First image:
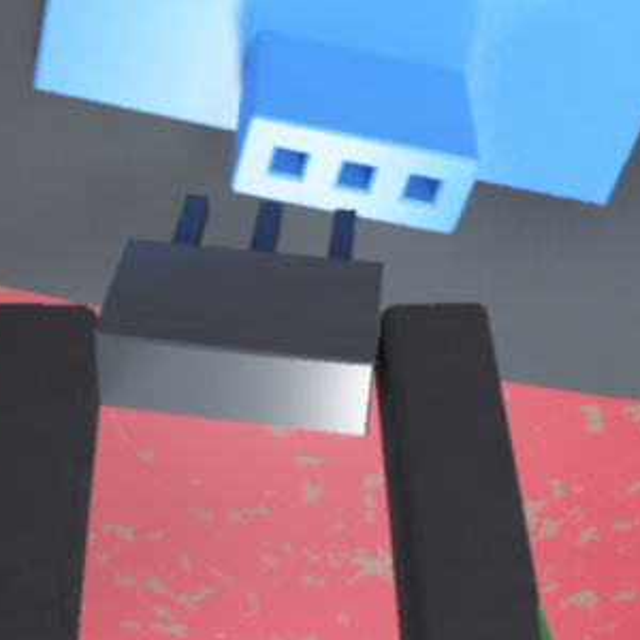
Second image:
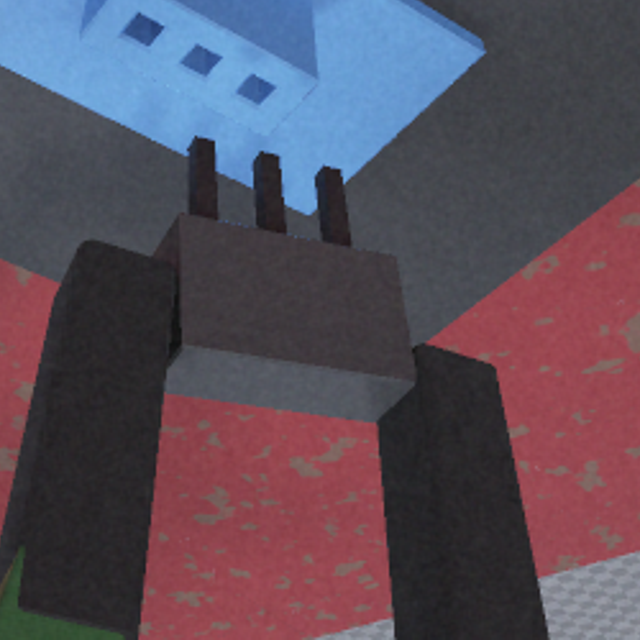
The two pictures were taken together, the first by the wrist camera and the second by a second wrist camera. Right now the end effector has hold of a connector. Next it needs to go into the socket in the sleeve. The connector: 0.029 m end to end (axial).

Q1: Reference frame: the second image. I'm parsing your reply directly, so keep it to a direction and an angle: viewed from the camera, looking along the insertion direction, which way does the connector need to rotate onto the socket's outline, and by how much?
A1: clockwise 12°
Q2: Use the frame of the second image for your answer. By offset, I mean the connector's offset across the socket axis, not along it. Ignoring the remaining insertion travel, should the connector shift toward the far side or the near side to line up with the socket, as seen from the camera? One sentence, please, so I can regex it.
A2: It should shift toward the near side.
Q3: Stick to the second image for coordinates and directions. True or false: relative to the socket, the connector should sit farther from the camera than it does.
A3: False
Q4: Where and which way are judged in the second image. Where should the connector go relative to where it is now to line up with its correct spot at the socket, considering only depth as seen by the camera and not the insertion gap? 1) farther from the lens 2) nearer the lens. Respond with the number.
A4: 2
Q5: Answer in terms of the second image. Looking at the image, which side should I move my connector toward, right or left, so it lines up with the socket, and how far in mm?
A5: Left, 8 mm
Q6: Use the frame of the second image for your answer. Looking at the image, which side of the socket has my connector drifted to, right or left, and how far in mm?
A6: Right, 8 mm
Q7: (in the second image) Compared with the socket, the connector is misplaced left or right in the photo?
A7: Right
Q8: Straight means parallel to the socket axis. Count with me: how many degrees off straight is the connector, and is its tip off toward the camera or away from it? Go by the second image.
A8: 7 degrees, toward the camera.
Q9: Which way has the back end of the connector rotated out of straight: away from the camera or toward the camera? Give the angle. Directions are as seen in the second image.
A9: Away from the camera, 7°
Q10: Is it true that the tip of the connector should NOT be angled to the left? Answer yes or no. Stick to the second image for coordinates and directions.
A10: yes
